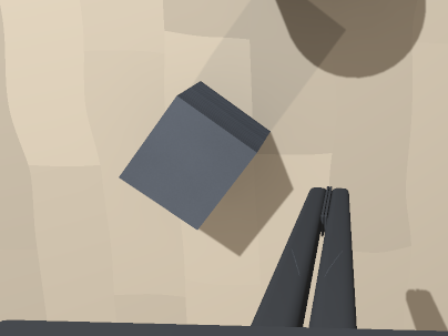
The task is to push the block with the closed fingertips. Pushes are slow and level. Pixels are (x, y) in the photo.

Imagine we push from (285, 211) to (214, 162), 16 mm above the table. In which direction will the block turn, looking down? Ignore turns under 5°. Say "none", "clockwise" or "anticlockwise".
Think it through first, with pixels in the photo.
In the photo, it goes mostly left.
The center of mass is at (199, 153).
The push's line passes through the center of mass.
Pushing left, through the center of mass, slides it with almost no turn.
Answer: none
